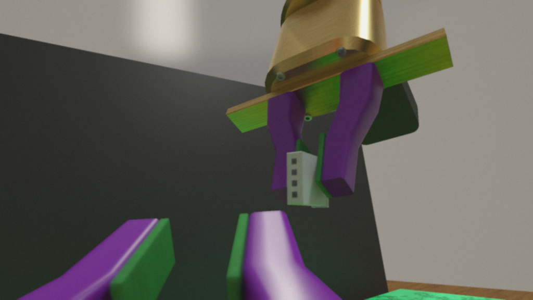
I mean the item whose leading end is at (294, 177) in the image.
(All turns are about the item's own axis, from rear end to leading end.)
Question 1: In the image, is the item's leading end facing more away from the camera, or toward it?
toward
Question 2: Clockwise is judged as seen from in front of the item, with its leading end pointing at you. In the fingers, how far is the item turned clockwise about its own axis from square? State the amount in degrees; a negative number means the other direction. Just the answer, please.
6
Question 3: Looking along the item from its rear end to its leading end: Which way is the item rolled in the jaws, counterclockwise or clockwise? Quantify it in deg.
counterclockwise, 6°
